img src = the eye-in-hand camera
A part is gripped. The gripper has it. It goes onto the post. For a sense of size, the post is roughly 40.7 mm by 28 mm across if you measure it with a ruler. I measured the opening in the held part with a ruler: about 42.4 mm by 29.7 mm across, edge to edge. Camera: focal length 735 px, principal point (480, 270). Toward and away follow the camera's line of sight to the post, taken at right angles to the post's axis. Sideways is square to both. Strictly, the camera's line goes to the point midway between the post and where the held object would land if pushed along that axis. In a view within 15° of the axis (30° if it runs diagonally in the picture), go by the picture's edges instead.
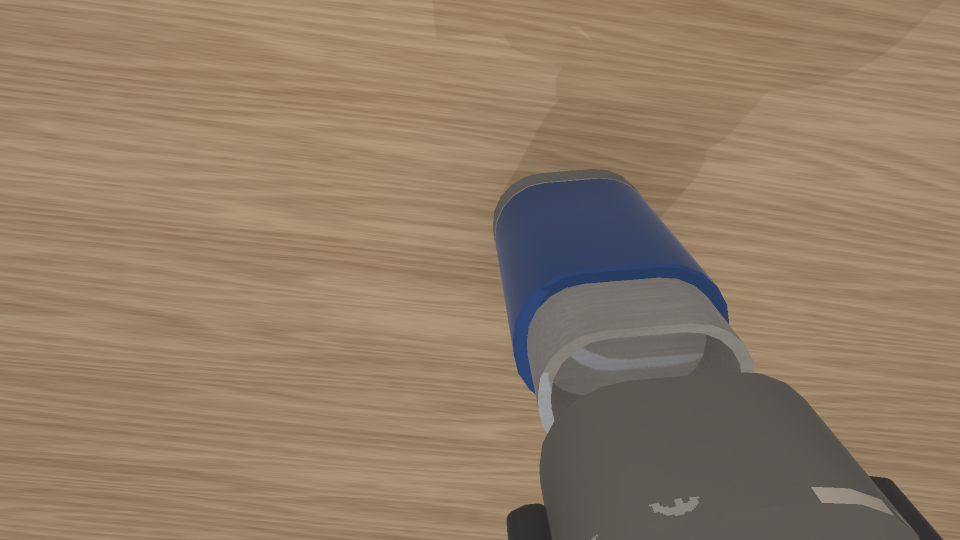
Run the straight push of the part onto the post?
Yes. It's lined up and straight, so push it straight on.

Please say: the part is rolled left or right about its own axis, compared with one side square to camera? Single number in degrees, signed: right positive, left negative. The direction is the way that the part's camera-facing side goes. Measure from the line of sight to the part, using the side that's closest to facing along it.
22
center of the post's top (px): (646, 394)
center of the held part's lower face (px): (677, 461)
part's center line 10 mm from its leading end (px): (696, 503)
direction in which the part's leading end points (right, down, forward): [-0.04, -0.38, 0.93]
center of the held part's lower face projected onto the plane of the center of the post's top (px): (646, 394)
